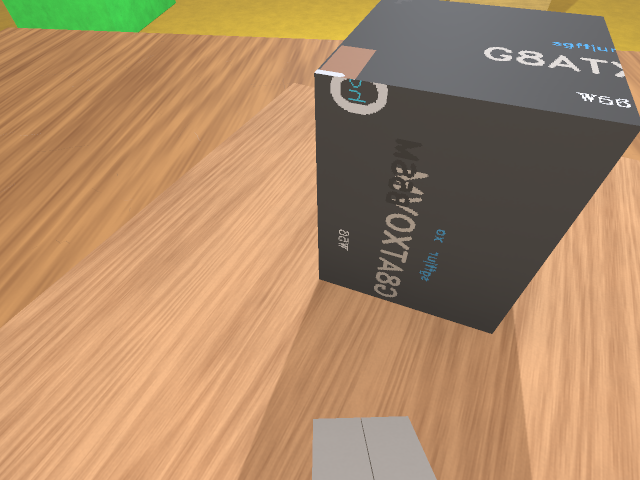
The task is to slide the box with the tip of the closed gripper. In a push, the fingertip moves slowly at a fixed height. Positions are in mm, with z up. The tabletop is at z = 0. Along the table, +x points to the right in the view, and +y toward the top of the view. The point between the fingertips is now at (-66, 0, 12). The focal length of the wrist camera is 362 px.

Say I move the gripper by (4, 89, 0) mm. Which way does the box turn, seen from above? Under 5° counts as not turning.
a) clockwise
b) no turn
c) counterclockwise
a

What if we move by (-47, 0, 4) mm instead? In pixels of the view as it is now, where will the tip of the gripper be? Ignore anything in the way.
(179, 442)

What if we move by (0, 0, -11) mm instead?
(357, 455)

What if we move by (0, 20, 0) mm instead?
(355, 368)
